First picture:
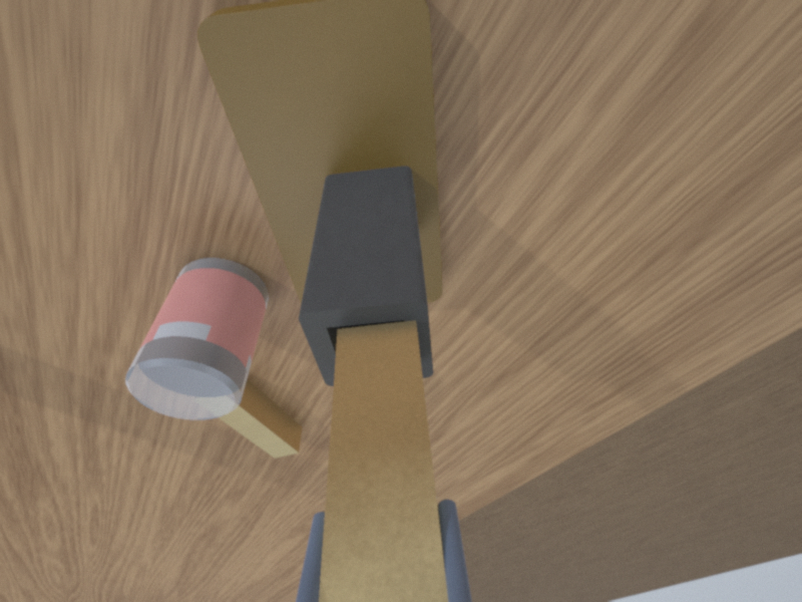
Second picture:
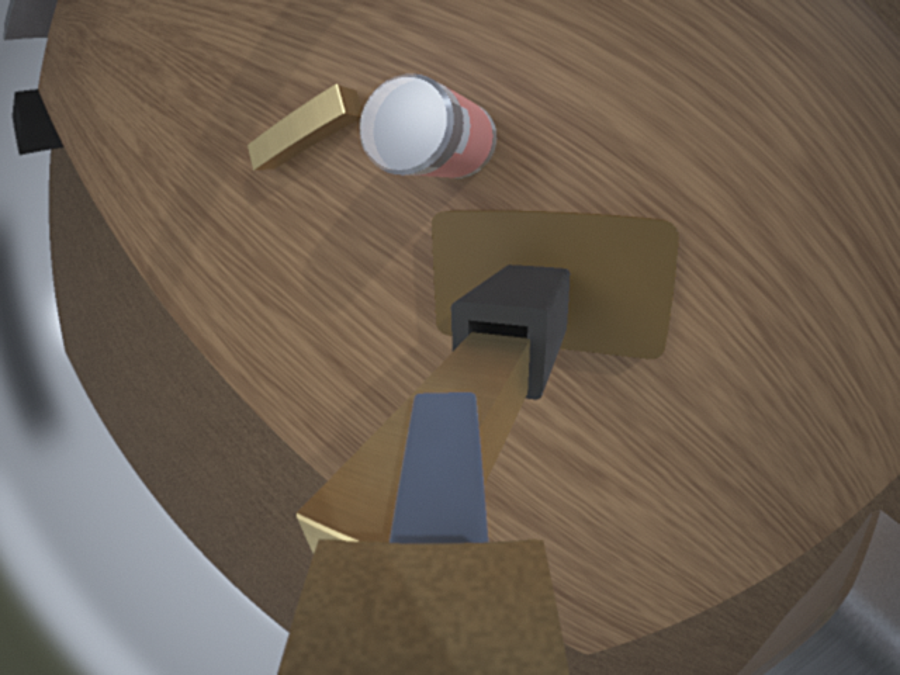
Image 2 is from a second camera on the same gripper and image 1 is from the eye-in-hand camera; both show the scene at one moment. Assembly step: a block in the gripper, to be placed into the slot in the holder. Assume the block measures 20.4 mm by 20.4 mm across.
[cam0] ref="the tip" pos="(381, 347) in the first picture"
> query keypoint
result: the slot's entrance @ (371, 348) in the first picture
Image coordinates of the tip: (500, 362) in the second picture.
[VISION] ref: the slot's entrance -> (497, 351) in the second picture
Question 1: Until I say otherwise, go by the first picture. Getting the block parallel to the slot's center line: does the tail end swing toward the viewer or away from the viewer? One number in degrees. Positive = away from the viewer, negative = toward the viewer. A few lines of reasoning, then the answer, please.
Tip at (381, 347)
50 mm back along its center line: (388, 554)
If it were straight, that would be at (383, 554)
The difference has a component of 0.3 px toward the viewer
At about 1.46 px/mm, that's 0.3 / 1.46 = 0.2 mm
Its tail end leans asin(0.2 / 50) = 0° that way
Final answer: 0
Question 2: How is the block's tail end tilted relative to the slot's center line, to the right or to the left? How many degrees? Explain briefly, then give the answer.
Tip at (381, 347)
50 mm back along its center line: (388, 554)
If it were straight, that would be at (383, 554)
The difference has a component of 5.5 px to the right
At about 5.28 px/mm, that's 5.5 / 5.28 = 1.0 mm
Its tail end leans asin(1.0 / 50) = 1° that way, so its tip points to the left
Final answer: Right, 1 degree
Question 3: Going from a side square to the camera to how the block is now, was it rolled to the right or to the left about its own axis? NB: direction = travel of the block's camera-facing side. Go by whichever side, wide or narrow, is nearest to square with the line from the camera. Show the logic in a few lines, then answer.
Across its tip, its midline runs from (347, 351) to (416, 344)
Square to the camera, that would run from (346, 349) to (416, 346)
So it's rolled about 7° to the left
Final answer: Left
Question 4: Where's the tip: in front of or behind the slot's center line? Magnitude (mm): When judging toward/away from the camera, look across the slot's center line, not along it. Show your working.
The first picture: tip at (381, 347), slot at (371, 348)
The second picture: tip at (500, 362), slot at (497, 351)
Let g be the gap along the axis, d the offset away from the first picture's camera, and s the offset to the right in the first picture
s ≈ 2.9 mm
In the first picture it looks -0.2 mm out along the axis: 0.78 g + 0.63 d - 0.01 s = -0.2
In the second picture it looks 3.1 mm across the axis (right is positive): -0.91 d + 0.41 s = 3.1
Solving: g = 1.5 mm, d = -2.1 mm
Final answer: In front, 2.1 mm
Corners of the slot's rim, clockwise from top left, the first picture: (326, 327), (404, 319), (411, 367), (342, 373)
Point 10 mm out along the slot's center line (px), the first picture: (371, 378)
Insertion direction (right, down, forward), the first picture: [-0.04, -0.70, 0.71]
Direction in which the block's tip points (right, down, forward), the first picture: [-0.06, -0.70, 0.71]
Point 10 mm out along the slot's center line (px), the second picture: (488, 363)
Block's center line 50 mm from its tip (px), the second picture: (442, 449)
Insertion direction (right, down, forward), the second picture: [0.39, -0.34, 0.85]
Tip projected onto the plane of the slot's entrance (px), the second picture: (501, 360)
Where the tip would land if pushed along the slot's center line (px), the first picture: (381, 343)
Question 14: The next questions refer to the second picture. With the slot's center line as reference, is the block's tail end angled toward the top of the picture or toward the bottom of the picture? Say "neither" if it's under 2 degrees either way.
neither
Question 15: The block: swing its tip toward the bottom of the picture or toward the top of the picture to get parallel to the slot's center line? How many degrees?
Down, 1 degree
